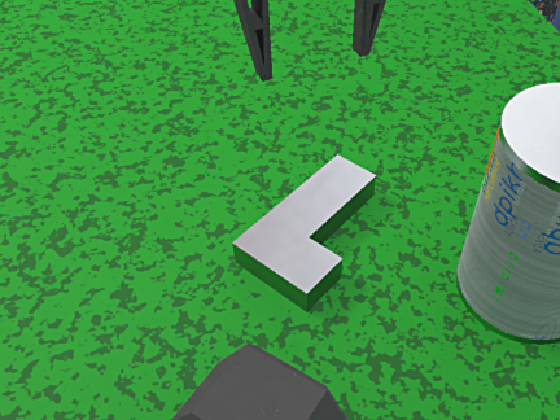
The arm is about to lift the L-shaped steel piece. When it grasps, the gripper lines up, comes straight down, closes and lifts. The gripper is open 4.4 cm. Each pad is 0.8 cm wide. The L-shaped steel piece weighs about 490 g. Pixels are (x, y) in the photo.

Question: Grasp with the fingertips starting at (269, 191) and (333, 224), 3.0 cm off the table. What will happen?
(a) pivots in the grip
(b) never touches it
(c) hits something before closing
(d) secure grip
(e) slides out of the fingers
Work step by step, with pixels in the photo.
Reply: Way in: clear.
Between the pads: nothing. They close 1.2 cm short of it.
Answer: b
